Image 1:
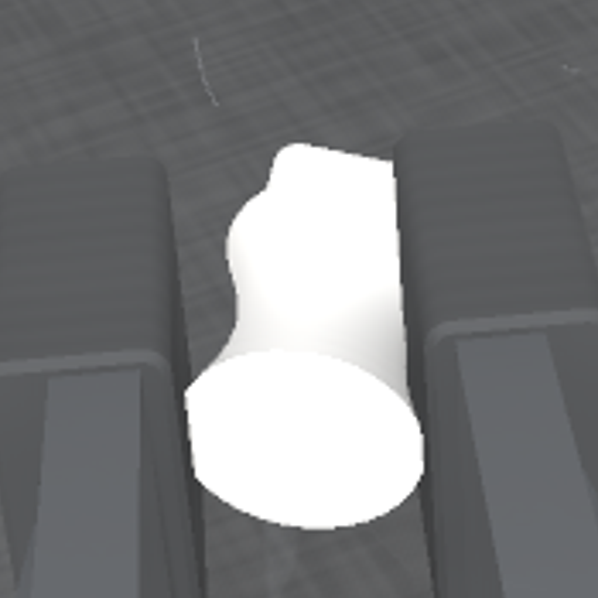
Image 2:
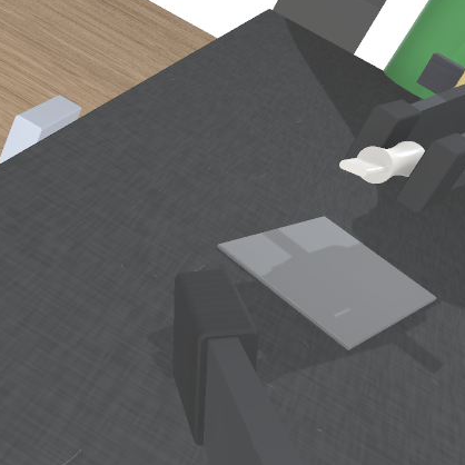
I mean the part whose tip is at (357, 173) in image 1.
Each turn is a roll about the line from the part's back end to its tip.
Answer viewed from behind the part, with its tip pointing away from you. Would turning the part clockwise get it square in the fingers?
No
